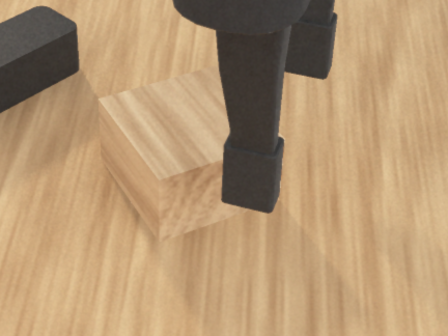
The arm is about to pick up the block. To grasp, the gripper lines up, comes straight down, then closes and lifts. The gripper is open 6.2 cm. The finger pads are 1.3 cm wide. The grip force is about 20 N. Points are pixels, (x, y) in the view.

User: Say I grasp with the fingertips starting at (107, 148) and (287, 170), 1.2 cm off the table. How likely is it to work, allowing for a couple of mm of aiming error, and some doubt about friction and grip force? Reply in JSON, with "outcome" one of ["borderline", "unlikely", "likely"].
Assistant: {"outcome": "unlikely"}
